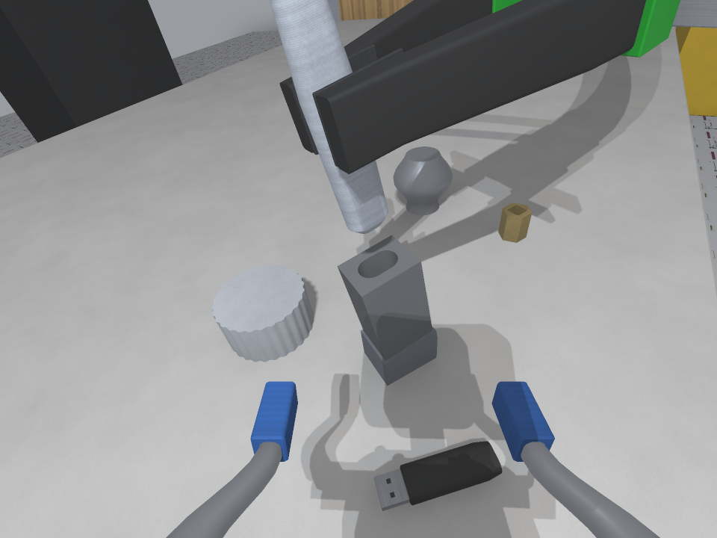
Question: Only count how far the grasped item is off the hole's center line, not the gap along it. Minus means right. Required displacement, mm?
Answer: 1.2 mm
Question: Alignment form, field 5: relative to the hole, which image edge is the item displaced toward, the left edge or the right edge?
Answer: Right edge
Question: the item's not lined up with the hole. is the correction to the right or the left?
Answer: to the left
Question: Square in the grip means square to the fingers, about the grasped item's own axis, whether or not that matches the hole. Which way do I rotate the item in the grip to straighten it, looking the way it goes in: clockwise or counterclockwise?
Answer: counterclockwise
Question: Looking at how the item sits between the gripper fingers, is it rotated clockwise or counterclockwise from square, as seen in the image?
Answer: Clockwise
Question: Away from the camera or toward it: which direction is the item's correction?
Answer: Away from the camera.
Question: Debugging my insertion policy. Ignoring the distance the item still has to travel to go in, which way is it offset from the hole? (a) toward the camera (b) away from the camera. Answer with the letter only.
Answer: a
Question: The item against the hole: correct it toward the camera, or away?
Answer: away
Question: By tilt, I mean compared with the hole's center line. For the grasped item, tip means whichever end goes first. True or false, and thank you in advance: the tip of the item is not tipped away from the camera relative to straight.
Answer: False
